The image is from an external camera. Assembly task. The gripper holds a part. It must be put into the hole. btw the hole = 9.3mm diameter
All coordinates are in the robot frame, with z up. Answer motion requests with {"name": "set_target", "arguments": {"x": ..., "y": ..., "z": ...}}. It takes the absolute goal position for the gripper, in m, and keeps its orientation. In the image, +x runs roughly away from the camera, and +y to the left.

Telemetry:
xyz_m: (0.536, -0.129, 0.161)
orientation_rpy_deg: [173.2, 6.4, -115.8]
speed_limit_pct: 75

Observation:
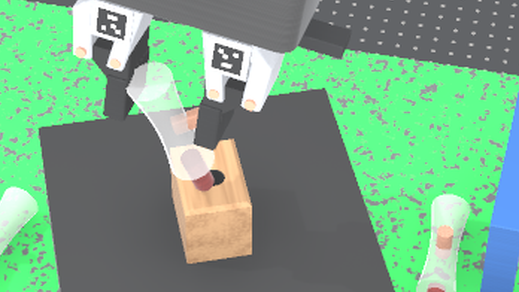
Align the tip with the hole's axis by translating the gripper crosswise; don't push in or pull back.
{"name": "set_target", "arguments": {"x": 0.542, "y": -0.133, "z": 0.161}}
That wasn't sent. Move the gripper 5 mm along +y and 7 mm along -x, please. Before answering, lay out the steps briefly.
Now at (0.536, -0.129, 0.161)
Move by (-0.007, 0.005, 0.000)
x: 0.536 - 0.007 = 0.529
y: -0.129 + 0.005 = -0.124
z: 0.161 + 0.000 = 0.161
So: {"name": "set_target", "arguments": {"x": 0.529, "y": -0.124, "z": 0.161}}
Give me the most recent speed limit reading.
75%
